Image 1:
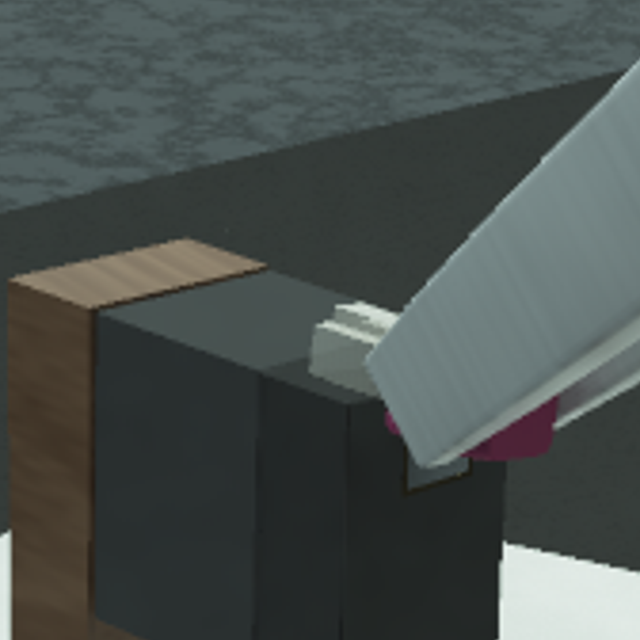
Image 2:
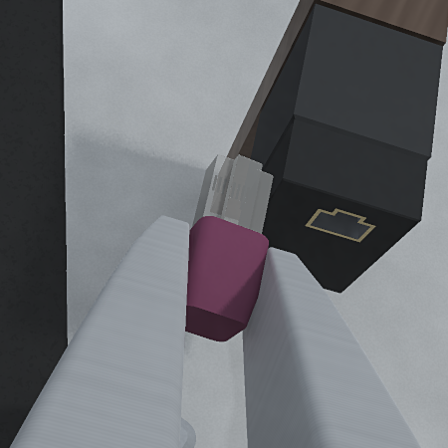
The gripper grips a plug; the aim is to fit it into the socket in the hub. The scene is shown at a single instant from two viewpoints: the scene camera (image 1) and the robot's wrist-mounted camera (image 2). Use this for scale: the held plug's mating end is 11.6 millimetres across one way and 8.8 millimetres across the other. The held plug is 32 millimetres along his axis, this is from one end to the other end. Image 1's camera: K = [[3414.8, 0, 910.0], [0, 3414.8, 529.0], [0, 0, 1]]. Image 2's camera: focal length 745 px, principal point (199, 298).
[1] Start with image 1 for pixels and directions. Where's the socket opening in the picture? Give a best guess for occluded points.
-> (438, 456)
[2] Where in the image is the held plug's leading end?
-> (342, 345)
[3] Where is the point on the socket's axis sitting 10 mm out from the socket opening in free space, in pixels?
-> (490, 475)
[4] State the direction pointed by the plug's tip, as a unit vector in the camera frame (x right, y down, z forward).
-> [-0.80, -0.28, 0.53]
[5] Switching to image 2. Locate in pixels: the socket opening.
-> (339, 225)
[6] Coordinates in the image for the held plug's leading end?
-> (239, 171)
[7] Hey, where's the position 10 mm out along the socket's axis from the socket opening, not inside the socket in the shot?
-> (333, 263)
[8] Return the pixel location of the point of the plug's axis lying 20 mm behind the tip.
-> (219, 263)
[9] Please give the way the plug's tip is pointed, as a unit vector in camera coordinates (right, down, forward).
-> [0.21, -0.90, 0.38]
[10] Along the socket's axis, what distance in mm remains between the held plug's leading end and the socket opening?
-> 10.0 mm
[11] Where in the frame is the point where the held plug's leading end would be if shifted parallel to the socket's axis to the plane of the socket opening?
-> (248, 129)
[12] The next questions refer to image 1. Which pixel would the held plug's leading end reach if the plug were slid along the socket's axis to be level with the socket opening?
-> (288, 326)
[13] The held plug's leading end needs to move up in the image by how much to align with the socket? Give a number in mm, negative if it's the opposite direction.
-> -9.8
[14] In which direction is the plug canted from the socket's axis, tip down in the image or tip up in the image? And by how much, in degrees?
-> 0.0°
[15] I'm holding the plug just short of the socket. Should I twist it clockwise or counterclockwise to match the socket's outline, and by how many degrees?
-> Counterclockwise, 7.7 degrees.
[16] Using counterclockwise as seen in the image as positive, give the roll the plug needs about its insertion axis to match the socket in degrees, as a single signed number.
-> 7.7
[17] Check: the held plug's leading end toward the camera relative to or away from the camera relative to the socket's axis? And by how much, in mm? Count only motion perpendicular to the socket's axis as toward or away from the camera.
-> 37.4 mm toward
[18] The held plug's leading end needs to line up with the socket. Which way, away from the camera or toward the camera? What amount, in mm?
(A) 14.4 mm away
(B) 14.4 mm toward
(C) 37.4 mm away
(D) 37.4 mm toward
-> C
